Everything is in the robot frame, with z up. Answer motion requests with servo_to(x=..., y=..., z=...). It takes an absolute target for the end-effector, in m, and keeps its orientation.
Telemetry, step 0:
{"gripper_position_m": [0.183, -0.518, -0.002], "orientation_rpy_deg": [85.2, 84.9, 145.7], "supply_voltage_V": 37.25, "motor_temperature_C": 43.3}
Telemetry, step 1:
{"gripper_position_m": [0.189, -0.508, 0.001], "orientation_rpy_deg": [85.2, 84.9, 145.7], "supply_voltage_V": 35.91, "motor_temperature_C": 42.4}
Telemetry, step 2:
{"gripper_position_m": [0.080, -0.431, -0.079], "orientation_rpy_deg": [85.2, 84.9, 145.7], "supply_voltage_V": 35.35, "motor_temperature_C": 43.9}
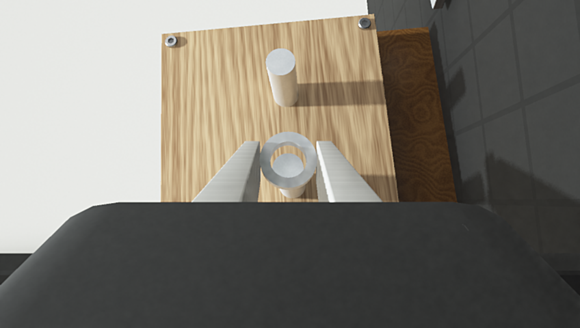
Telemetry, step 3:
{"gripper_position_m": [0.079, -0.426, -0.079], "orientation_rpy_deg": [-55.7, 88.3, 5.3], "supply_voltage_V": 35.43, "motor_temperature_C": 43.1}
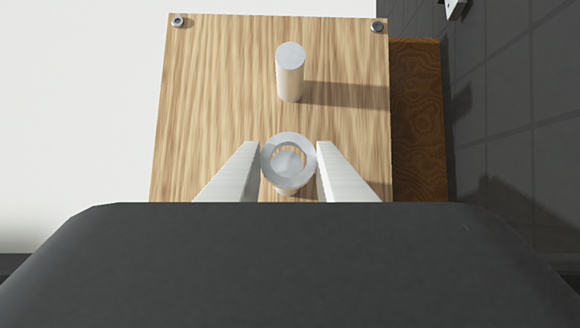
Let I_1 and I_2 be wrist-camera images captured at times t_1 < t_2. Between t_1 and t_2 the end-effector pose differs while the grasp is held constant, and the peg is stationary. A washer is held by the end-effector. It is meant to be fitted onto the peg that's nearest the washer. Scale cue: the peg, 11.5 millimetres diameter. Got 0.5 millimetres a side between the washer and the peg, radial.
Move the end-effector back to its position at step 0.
servo_to(x=0.183, y=-0.518, z=-0.002)
